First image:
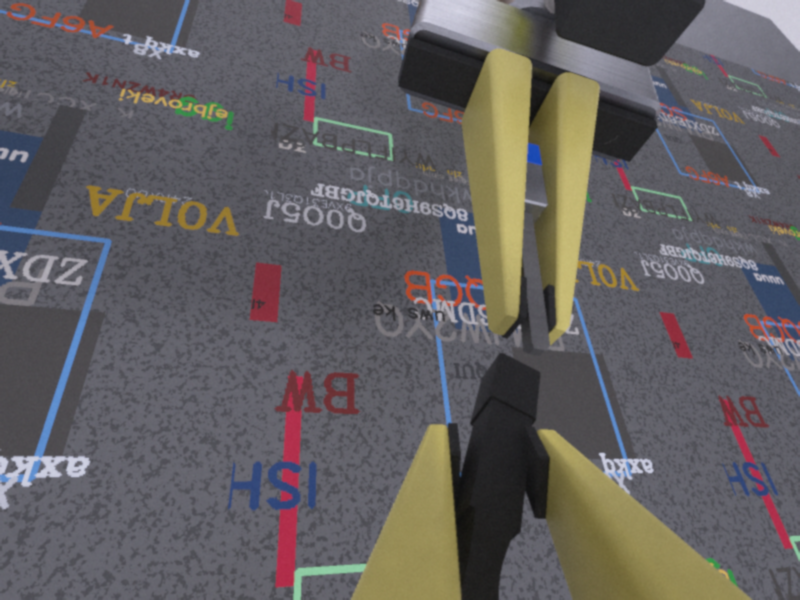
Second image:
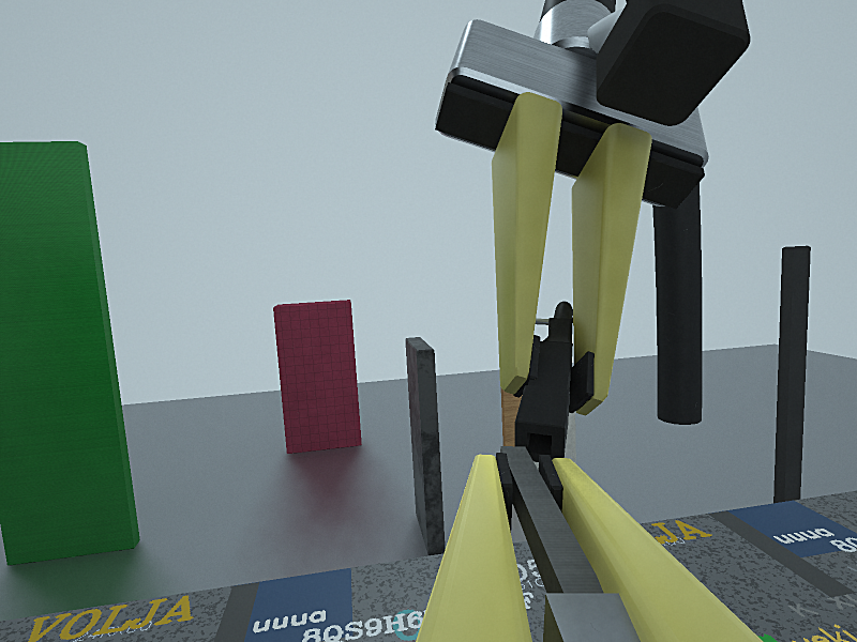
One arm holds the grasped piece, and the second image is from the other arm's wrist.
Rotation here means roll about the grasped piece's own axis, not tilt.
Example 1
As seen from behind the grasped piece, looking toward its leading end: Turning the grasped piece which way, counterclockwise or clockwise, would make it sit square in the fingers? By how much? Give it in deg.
counterclockwise, 22°
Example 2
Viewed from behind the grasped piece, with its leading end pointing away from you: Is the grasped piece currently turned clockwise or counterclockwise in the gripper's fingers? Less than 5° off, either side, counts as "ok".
clockwise
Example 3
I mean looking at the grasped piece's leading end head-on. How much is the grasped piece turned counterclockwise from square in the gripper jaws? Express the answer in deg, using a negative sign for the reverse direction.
+22
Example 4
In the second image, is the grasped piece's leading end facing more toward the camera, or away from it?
toward
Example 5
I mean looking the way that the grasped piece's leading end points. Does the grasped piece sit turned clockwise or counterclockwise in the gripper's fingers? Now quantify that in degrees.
clockwise, 22°
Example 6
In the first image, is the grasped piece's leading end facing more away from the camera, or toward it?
away
